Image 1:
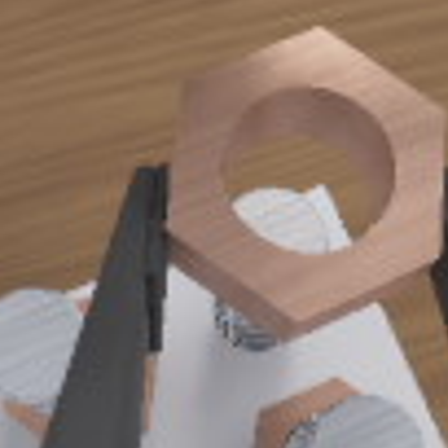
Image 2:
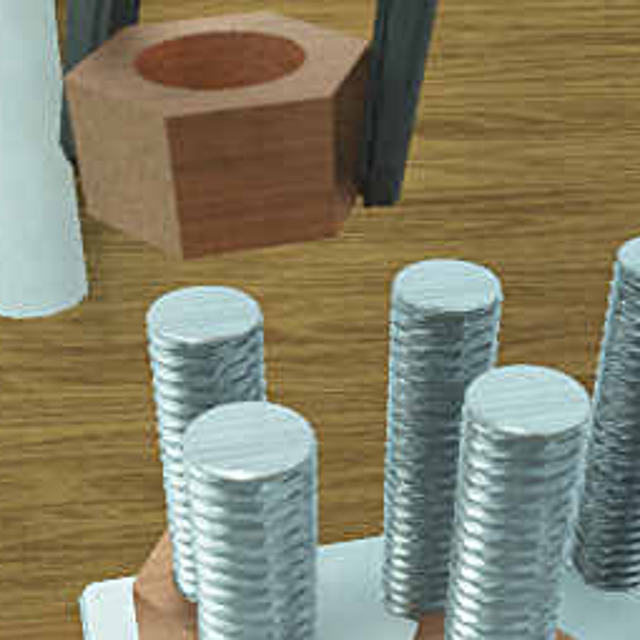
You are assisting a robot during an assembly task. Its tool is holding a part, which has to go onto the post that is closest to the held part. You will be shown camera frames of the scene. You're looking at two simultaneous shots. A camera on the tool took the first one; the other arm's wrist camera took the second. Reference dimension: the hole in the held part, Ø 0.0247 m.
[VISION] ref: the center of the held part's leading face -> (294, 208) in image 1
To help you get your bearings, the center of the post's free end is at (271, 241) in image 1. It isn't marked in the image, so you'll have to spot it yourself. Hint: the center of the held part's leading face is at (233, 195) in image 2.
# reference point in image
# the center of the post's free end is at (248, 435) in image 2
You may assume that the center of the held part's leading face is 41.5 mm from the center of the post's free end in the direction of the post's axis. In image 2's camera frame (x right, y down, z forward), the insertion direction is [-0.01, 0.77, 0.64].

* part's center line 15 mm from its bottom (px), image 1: (305, 179)
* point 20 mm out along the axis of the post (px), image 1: (277, 216)
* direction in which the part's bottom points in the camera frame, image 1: [-0.04, 0.27, 0.96]
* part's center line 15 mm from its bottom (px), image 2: (224, 97)
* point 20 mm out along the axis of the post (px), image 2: (243, 333)
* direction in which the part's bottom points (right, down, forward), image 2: [0.02, 0.76, 0.65]
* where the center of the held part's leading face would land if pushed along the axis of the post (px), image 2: (246, 421)
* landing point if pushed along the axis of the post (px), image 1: (278, 262)
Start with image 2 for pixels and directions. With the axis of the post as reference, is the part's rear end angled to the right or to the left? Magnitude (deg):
2 degrees left
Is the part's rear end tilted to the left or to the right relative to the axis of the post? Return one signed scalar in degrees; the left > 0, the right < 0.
2
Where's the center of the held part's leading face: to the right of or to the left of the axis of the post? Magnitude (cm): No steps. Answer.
0.03 cm left
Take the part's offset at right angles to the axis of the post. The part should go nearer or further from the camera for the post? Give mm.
Nearer, 4.3 mm.
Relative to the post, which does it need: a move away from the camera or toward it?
toward
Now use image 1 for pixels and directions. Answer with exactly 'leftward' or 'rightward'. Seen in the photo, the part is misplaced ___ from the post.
rightward
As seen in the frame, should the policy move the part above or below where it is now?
Above
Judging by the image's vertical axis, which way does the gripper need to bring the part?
Up
